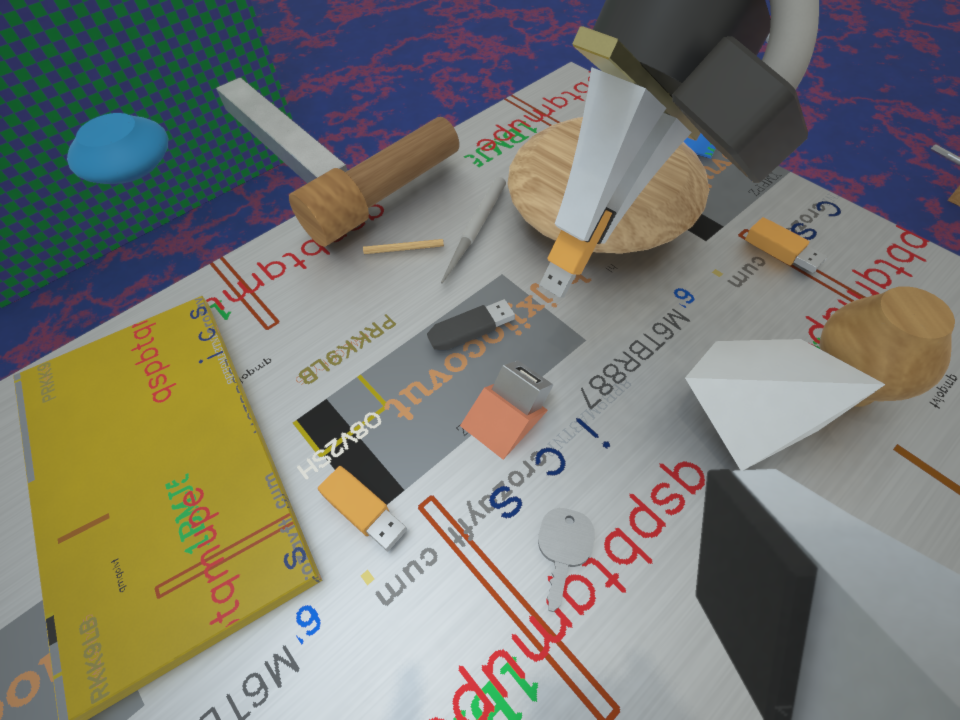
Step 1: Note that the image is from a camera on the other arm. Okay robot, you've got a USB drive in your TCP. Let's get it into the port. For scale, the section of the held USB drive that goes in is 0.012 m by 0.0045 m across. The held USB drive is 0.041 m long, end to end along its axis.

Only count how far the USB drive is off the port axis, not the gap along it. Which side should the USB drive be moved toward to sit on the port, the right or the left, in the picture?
right

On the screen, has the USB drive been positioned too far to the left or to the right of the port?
It has been positioned too far to the left.

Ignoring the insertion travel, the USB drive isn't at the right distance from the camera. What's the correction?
Bring it closer to the camera.

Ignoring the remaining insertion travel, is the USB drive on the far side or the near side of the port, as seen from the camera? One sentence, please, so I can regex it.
It is on the far side.

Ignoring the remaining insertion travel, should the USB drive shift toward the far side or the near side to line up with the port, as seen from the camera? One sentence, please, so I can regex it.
It should shift toward the near side.
